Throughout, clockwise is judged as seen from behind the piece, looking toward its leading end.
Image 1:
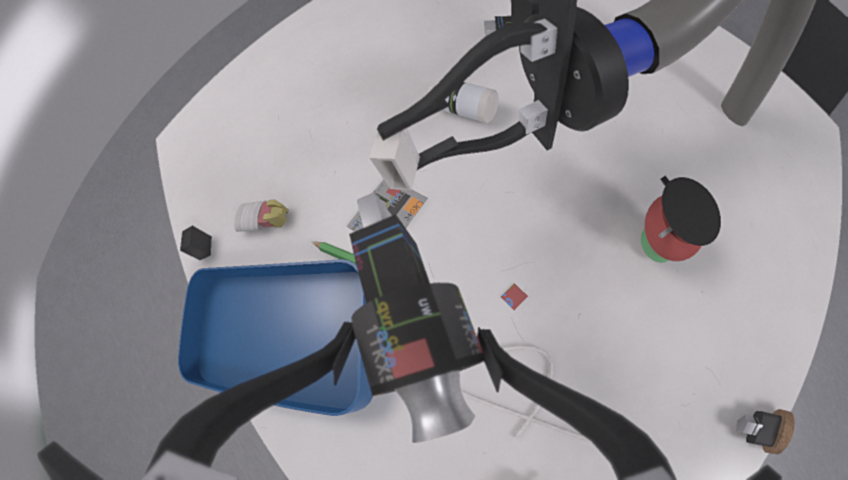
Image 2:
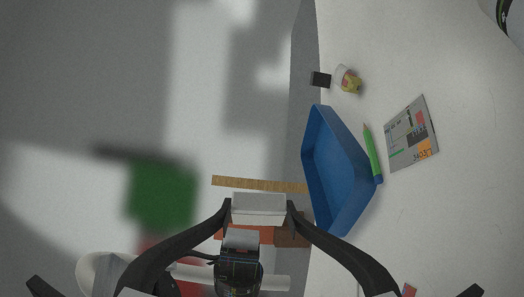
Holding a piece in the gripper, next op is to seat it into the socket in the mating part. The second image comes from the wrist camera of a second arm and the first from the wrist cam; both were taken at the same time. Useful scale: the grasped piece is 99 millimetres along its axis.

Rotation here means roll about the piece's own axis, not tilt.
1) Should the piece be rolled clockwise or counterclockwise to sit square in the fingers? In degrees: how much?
clockwise, 18 degrees
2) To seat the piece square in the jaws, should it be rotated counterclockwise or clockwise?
clockwise
